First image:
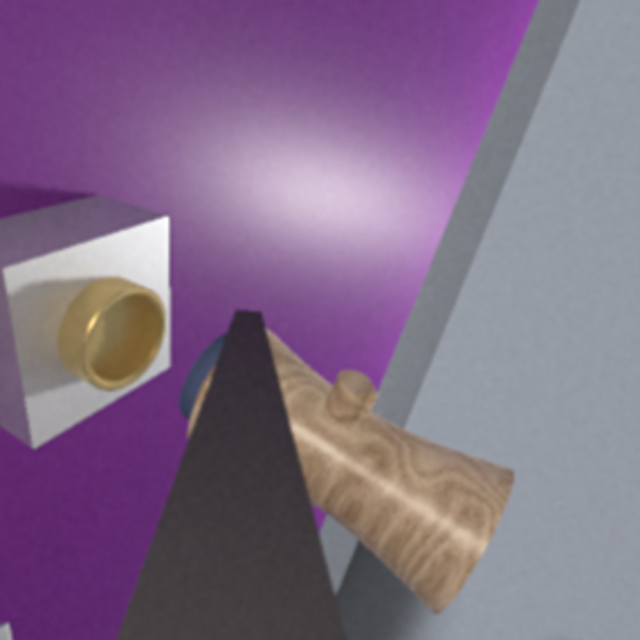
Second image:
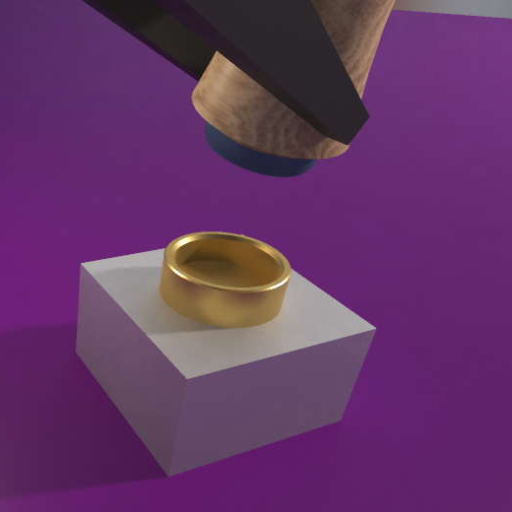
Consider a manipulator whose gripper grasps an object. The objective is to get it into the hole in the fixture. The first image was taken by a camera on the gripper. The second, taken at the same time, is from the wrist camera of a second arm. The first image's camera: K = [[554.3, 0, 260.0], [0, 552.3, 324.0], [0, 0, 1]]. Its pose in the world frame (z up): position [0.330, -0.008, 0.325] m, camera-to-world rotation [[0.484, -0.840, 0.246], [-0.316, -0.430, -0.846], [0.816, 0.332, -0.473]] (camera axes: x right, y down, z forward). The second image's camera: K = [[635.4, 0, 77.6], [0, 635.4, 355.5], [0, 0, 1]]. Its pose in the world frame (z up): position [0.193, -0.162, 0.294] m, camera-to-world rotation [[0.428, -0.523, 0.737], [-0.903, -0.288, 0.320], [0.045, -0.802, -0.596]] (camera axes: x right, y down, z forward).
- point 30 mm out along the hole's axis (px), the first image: [206, 377]
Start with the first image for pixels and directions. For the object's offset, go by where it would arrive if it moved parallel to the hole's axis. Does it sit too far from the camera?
Yes.
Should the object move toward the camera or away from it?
toward
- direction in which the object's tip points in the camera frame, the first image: [-0.82, -0.47, 0.32]
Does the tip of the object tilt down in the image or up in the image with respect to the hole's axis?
up
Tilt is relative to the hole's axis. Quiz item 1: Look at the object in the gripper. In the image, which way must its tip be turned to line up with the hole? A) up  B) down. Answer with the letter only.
B
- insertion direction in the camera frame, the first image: [-0.82, -0.33, 0.47]
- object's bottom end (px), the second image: [257, 147]
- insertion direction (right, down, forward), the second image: [-0.04, 0.80, 0.60]
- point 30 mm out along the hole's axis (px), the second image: [250, 145]
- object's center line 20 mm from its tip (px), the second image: [292, 63]
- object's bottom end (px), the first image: [209, 373]
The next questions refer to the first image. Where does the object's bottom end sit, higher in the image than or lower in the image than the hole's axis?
higher
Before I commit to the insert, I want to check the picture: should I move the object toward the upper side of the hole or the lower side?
Move it toward the lower side in the picture.
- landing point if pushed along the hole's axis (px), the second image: [234, 257]
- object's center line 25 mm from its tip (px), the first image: [284, 420]
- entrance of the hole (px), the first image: [128, 340]
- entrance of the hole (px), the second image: [227, 258]
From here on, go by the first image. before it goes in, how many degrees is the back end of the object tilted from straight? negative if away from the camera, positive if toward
-10°
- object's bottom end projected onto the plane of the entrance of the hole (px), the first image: [134, 337]
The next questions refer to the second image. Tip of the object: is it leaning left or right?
Left.
